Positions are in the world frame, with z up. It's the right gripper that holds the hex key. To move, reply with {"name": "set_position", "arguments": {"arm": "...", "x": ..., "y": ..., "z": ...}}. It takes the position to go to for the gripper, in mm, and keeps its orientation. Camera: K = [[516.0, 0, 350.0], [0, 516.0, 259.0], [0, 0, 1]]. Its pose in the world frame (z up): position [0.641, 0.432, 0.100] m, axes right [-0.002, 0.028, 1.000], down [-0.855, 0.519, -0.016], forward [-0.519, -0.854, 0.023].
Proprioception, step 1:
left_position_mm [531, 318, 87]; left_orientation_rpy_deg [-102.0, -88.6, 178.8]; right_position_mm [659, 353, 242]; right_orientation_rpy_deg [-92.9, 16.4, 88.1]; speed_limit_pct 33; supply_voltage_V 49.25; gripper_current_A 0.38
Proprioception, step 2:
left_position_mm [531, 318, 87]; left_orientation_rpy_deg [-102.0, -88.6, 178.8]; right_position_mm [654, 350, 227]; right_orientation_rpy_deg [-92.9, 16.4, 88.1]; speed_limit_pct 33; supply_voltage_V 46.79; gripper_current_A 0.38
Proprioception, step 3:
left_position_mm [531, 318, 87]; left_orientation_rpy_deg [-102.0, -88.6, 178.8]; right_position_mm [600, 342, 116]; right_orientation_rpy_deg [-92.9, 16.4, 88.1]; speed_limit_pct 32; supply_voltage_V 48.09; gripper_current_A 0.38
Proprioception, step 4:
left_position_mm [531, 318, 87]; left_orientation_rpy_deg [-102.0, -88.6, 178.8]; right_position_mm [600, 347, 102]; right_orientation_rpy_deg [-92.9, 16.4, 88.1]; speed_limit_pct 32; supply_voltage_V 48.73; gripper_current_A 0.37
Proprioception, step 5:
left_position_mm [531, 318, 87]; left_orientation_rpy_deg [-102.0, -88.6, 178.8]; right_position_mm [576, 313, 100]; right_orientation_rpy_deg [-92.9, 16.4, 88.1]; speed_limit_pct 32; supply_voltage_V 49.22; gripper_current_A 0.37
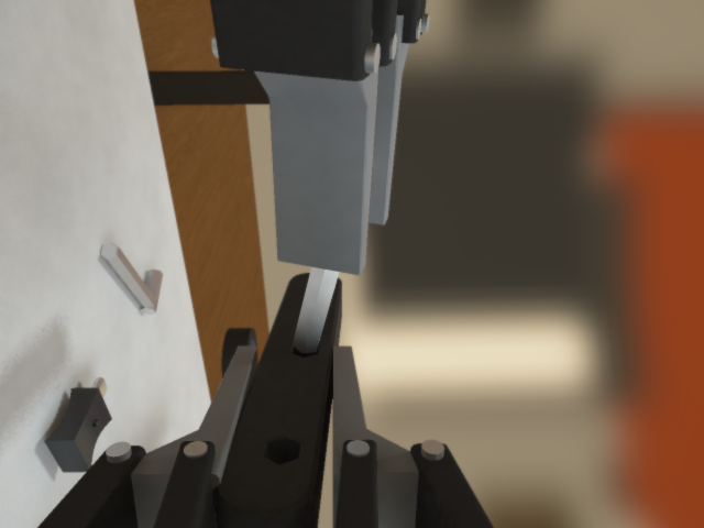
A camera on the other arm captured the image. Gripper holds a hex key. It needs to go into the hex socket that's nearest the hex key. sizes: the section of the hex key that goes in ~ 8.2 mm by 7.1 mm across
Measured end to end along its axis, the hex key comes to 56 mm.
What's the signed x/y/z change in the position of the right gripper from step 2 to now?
[-78, -37, -127]
